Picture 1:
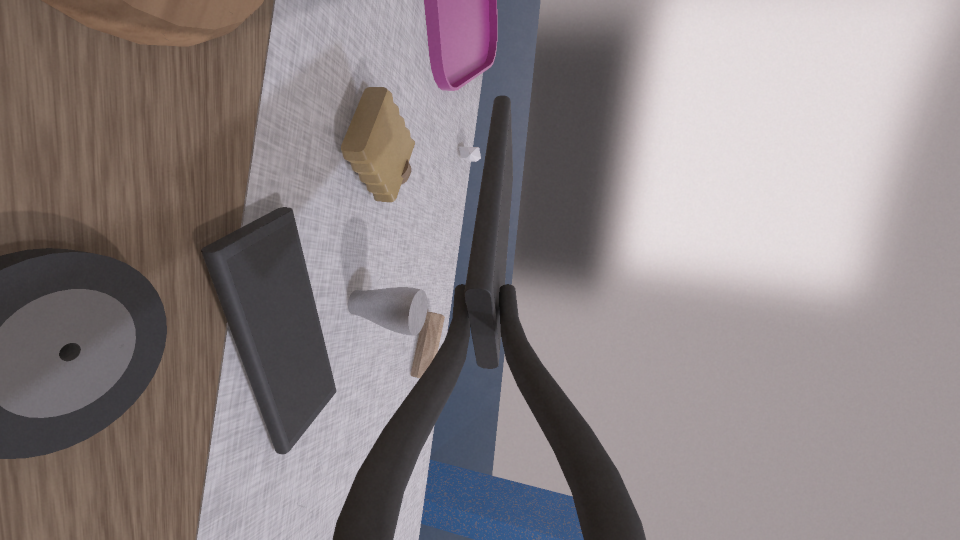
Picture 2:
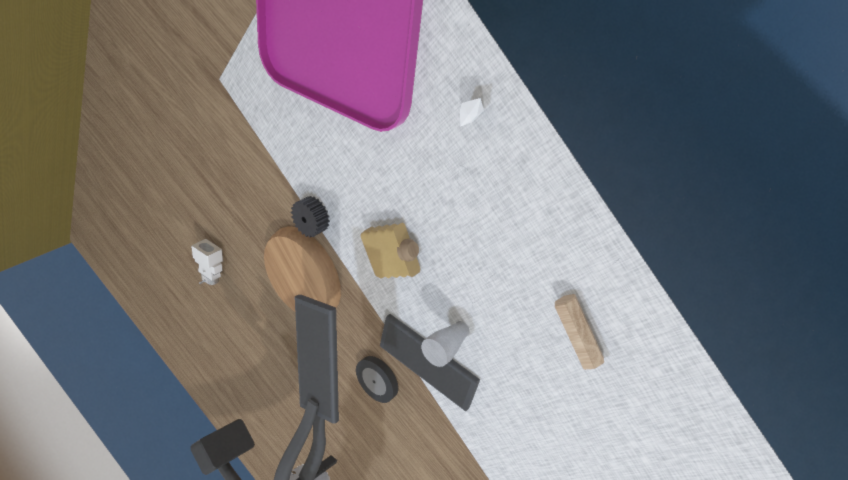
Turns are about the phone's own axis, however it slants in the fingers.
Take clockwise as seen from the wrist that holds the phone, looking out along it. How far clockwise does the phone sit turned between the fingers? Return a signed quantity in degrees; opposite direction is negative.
-5

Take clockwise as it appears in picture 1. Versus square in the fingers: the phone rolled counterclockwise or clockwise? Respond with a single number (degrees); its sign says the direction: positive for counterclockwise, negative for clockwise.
5
